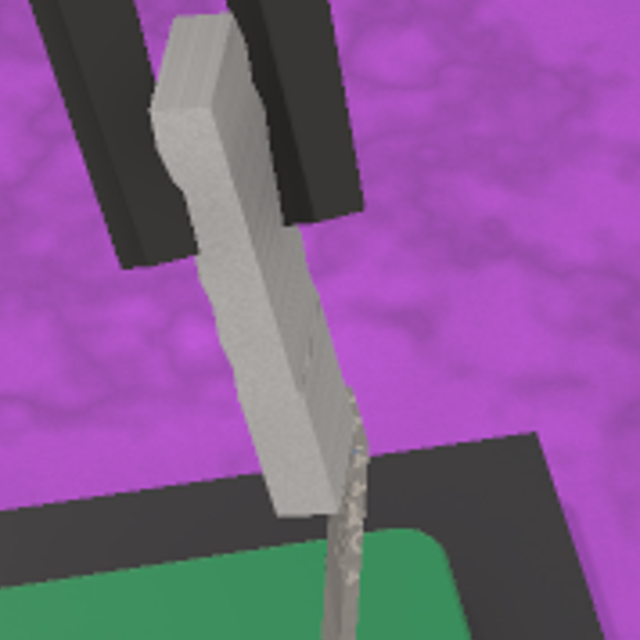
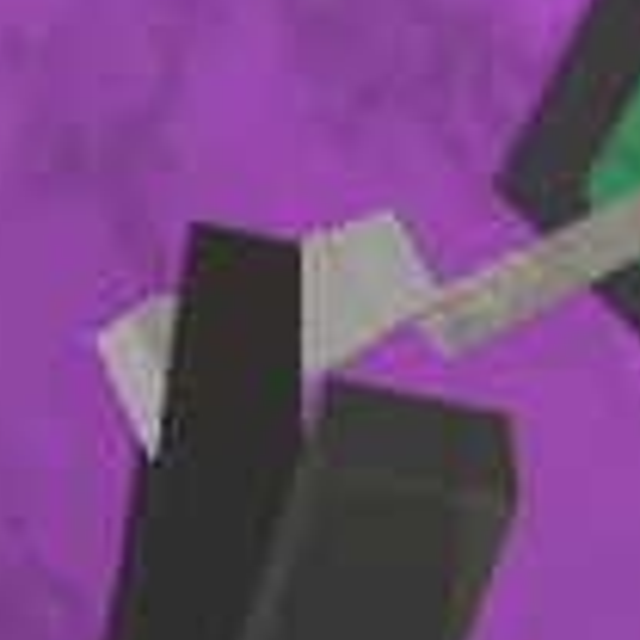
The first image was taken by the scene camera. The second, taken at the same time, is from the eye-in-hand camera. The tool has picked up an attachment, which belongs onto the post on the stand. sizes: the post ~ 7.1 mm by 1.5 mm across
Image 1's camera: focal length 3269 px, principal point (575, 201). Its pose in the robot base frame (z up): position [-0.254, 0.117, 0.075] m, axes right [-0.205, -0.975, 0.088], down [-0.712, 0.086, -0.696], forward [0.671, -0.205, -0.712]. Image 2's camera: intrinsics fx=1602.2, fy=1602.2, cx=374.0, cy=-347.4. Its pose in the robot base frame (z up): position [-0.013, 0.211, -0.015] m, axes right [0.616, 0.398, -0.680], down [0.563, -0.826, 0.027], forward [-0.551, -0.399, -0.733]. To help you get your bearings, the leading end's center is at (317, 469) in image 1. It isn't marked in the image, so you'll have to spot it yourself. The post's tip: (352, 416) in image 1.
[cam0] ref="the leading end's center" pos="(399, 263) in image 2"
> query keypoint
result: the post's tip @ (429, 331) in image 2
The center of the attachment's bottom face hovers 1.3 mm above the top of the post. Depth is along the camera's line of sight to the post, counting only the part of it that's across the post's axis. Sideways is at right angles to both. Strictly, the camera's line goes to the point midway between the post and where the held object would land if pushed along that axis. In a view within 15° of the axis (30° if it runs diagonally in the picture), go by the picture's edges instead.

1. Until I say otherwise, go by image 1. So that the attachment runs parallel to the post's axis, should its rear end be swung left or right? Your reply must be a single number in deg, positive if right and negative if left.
14.0
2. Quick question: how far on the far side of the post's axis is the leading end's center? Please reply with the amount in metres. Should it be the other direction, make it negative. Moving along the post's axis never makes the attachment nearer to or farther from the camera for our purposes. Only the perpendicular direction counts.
-0.0075
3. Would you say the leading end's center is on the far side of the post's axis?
No
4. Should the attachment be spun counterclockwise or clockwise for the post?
Counterclockwise
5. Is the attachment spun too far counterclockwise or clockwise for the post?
Clockwise
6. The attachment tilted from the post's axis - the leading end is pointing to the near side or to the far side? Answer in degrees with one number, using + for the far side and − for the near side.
-3.8
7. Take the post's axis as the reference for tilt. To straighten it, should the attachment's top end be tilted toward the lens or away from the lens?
Toward the lens, 3.8 degrees.
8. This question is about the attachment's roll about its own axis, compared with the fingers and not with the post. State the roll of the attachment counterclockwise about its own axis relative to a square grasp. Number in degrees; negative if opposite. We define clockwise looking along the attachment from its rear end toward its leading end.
-29.3
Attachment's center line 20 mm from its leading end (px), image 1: (267, 307)
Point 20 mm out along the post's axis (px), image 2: (303, 396)
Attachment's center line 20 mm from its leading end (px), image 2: (304, 308)
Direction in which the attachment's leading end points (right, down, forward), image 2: [0.50, 0.10, 0.86]
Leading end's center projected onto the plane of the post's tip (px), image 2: (406, 260)
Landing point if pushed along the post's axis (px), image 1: (316, 479)
